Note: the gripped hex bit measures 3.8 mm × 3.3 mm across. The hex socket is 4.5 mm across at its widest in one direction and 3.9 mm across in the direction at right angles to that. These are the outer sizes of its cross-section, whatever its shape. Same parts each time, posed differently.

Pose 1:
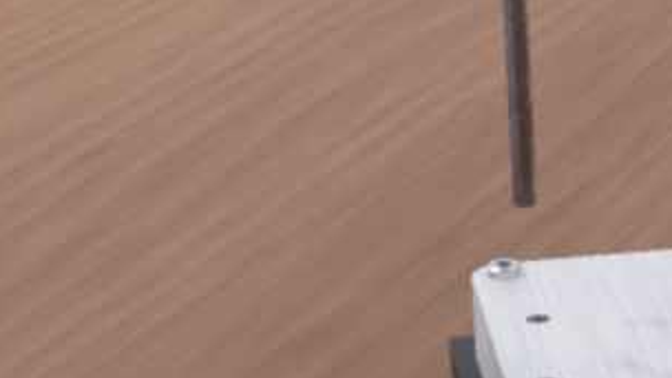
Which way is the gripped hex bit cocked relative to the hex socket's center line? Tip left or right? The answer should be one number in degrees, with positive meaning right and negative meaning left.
0
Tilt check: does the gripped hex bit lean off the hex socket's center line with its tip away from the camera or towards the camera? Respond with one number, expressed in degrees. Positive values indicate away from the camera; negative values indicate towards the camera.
-1
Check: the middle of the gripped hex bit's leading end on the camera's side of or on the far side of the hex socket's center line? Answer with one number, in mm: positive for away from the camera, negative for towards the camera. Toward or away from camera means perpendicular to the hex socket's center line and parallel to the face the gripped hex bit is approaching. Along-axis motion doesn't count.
-3.1
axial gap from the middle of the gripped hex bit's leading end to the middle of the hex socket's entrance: 20.2 mm

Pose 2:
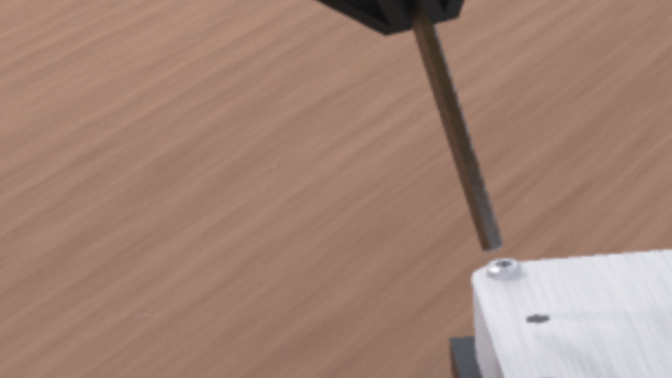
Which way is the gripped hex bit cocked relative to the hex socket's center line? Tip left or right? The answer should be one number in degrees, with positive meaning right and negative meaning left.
14
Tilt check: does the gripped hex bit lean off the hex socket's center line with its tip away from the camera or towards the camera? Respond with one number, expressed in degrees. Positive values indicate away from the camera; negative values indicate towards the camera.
2
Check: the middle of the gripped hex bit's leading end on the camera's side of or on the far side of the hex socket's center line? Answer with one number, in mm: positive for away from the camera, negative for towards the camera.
1.6
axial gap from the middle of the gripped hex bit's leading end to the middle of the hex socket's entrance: 11.9 mm

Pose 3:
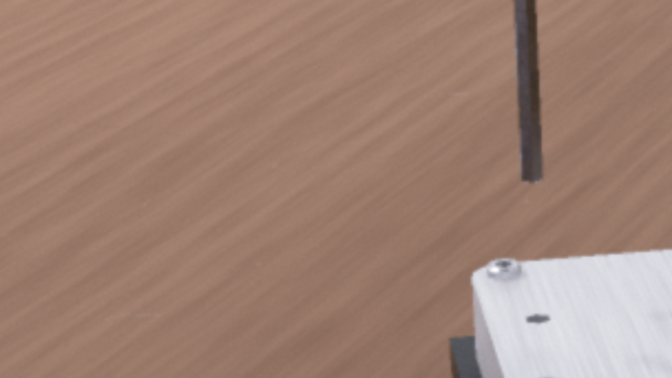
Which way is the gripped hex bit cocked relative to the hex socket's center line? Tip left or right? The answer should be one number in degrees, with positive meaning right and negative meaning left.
0
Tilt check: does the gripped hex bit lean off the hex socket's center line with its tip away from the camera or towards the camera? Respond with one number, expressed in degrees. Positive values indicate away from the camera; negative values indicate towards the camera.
0
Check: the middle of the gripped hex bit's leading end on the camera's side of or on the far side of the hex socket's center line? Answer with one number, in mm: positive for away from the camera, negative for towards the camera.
0.1
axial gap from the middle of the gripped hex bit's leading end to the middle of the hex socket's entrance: 23.4 mm

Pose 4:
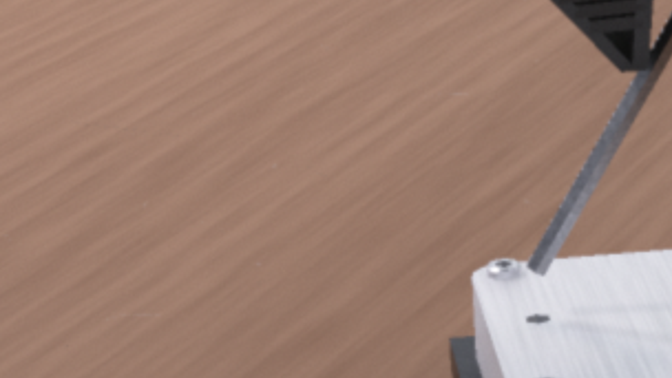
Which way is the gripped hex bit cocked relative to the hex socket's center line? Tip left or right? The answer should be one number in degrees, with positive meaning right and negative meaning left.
-32
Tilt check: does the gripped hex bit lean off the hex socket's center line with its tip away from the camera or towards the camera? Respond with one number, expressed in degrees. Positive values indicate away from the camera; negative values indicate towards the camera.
-4
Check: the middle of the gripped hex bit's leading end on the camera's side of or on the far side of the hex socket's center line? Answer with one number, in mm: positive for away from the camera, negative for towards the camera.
3.0
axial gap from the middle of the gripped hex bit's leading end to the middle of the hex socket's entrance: 7.2 mm

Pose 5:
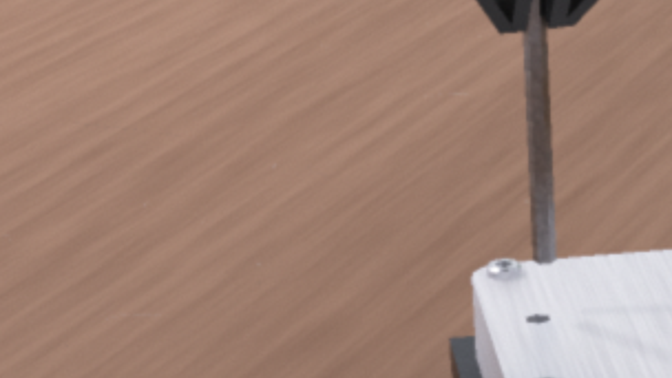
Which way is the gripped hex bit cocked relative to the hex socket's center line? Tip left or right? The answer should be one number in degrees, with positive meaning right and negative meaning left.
0
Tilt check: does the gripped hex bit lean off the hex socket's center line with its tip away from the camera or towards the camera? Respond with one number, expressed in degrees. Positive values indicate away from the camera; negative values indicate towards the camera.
0
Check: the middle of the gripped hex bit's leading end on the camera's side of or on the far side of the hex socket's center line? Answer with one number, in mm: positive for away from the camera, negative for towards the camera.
3.0
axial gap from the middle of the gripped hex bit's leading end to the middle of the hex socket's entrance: 8.6 mm
